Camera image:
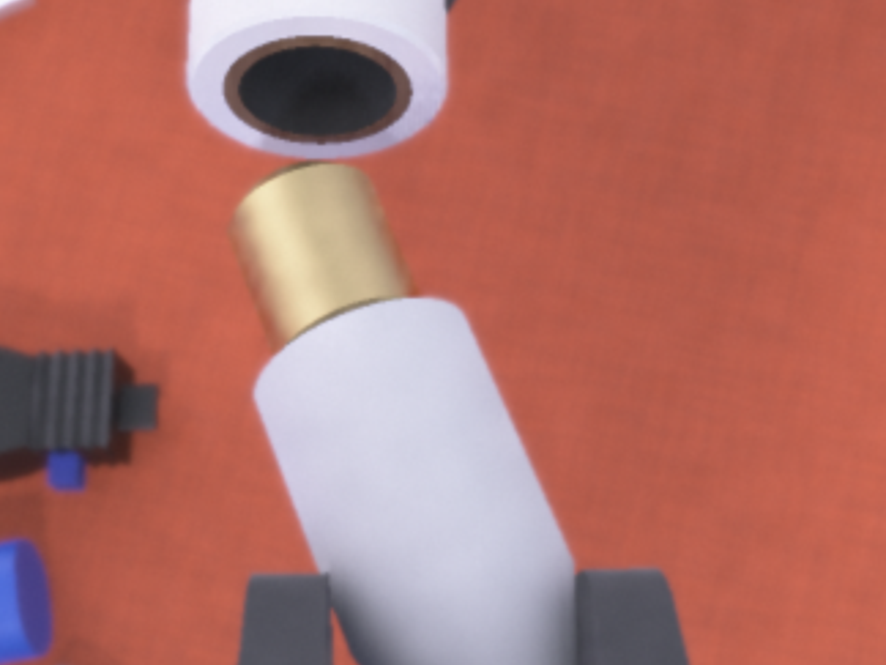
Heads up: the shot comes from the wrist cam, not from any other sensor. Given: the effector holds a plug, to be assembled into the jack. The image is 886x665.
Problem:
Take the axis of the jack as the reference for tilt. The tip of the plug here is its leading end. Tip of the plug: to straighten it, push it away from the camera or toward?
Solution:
Toward
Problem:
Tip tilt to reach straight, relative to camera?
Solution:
3° toward the camera.
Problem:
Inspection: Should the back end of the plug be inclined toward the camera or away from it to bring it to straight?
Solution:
The back end should be inclined 3° away from the camera.
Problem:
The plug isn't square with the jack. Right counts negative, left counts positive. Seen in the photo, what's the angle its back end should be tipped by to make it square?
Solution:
20°
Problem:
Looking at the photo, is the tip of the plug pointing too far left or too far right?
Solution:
It's pointing too far left.
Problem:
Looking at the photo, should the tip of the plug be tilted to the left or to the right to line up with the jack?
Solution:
To the right.
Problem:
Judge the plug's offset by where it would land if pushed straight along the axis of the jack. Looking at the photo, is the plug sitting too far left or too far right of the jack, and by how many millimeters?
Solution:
Too far left, 2 mm
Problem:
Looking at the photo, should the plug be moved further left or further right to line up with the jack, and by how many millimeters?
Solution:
Further right, 2 mm
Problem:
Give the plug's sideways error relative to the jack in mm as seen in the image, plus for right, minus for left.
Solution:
-2 mm
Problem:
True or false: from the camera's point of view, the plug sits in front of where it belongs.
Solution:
False
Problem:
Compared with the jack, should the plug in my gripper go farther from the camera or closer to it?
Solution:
It should go closer to the camera.
